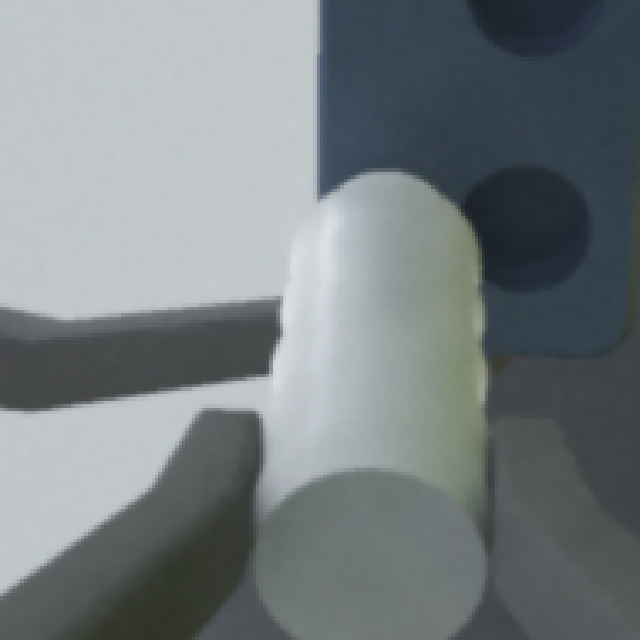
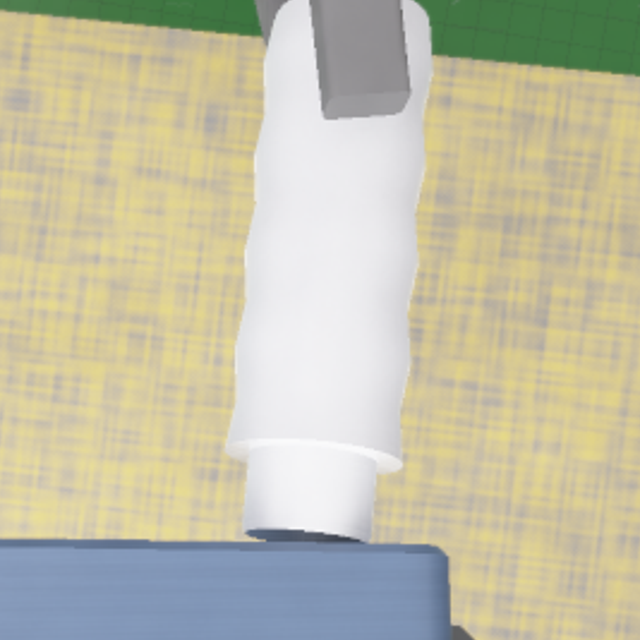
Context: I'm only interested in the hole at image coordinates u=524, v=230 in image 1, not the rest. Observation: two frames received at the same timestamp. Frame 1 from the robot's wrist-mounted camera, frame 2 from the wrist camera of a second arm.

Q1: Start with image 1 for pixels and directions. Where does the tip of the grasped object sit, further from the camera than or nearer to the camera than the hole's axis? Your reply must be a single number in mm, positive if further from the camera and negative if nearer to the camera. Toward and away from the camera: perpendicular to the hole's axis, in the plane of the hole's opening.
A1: 0.8
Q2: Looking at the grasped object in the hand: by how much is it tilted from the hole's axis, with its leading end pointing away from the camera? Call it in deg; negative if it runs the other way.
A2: -6
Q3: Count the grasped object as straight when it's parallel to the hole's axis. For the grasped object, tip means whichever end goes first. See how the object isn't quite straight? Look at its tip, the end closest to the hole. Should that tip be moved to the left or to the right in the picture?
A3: Right
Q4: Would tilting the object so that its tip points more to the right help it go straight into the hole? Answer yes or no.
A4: yes
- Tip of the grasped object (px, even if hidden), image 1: (386, 229)
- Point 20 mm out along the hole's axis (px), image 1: (526, 287)
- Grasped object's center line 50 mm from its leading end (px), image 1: (376, 443)
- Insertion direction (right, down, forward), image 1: [0.08, -0.32, 0.94]
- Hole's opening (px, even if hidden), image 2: (284, 556)
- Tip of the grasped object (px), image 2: (305, 539)
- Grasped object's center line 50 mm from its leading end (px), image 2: (338, 169)
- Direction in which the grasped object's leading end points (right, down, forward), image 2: [-0.12, 0.97, -0.19]
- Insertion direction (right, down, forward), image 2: [-0.02, 0.99, -0.16]
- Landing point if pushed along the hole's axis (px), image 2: (305, 547)
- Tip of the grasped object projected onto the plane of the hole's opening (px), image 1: (387, 226)
